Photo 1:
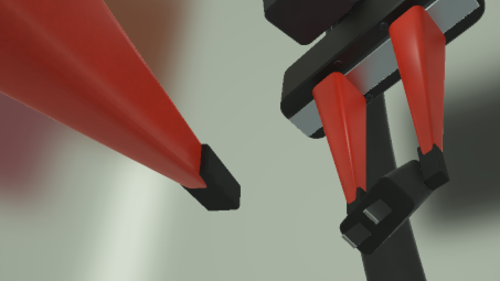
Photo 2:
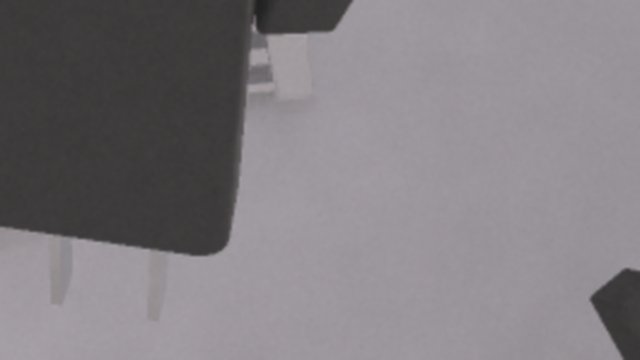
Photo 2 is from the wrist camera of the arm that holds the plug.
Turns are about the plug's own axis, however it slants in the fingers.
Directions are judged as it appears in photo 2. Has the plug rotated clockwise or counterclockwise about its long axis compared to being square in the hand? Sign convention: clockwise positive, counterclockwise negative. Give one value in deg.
15
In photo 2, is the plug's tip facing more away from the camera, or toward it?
away
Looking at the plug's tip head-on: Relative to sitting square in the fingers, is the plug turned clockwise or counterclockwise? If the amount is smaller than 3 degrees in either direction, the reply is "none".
counterclockwise
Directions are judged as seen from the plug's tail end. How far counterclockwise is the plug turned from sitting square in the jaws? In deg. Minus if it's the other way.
-15
